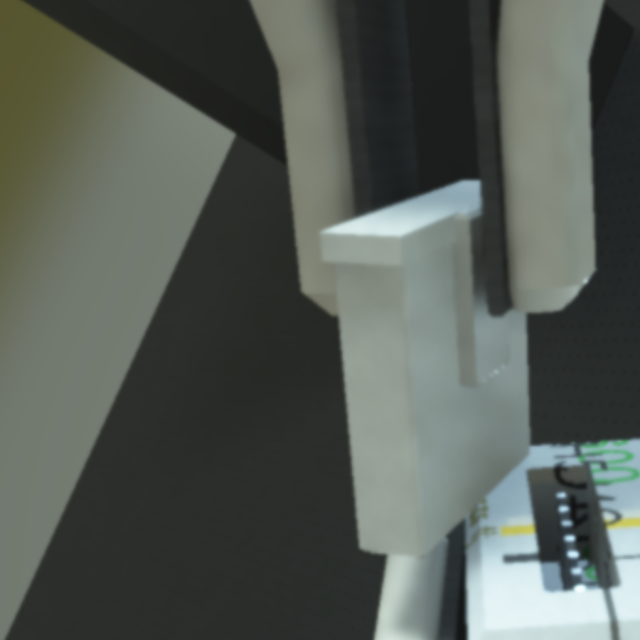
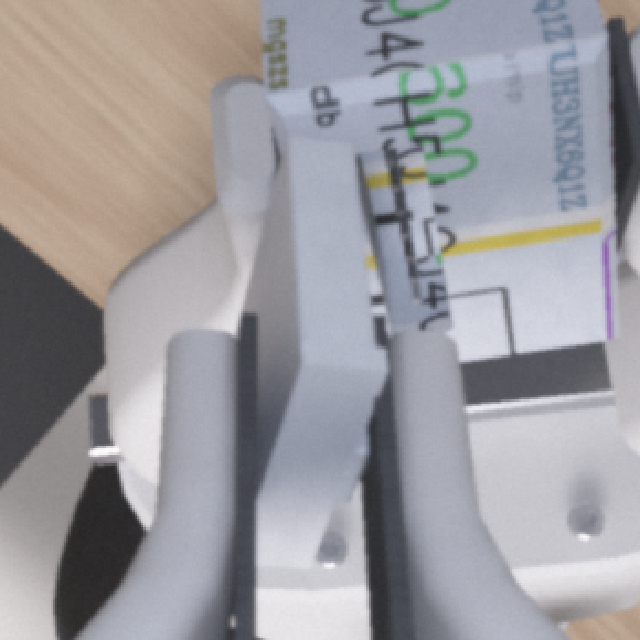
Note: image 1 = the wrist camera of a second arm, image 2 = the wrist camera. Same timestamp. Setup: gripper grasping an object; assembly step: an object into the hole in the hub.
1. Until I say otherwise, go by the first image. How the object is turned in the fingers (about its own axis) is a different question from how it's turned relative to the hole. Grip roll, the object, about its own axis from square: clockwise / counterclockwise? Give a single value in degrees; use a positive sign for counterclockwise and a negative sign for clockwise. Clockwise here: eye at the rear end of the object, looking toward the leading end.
-10
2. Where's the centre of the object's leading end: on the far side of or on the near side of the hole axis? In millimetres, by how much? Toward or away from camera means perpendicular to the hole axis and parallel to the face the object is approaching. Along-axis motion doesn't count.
far side, 4 mm
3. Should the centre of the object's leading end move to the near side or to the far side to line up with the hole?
near side
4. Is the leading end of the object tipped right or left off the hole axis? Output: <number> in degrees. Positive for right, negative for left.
-1
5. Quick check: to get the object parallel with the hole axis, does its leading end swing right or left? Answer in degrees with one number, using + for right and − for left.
1
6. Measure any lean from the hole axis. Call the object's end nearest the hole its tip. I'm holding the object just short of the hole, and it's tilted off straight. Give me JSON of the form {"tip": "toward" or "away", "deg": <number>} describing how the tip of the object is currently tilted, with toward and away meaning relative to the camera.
{"tip": "toward", "deg": 2}
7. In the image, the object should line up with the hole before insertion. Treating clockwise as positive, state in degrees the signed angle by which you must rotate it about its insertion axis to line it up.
-23°
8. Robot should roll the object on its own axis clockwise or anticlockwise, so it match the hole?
anticlockwise
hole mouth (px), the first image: [569, 521]
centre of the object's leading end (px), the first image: [452, 499]
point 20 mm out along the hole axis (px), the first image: [560, 279]
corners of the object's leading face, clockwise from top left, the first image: [357, 552], [476, 449], [531, 455], [423, 560]
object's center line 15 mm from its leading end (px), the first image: [442, 322]
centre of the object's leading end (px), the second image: [290, 243]
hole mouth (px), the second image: [405, 249]
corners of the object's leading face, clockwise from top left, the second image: [287, 133], [355, 141], [293, 338], [234, 332]
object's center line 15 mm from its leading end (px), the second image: [299, 380]
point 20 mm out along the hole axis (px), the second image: [427, 438]
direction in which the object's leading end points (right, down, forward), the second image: [-0.04, -0.76, 0.64]
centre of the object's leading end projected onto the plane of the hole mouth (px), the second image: [290, 235]
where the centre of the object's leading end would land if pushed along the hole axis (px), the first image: [453, 509]
